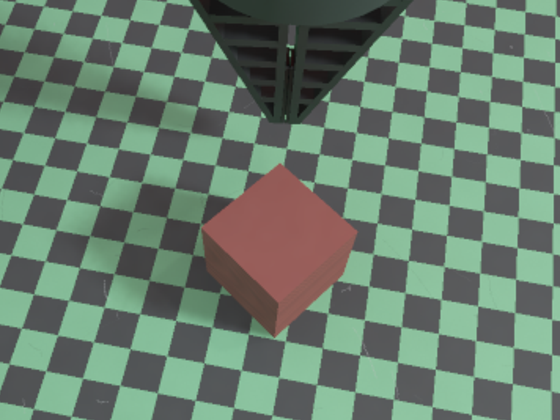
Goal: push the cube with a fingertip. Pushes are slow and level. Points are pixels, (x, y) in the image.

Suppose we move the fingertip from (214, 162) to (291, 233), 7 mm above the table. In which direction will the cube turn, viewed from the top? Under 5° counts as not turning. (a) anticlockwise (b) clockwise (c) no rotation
b
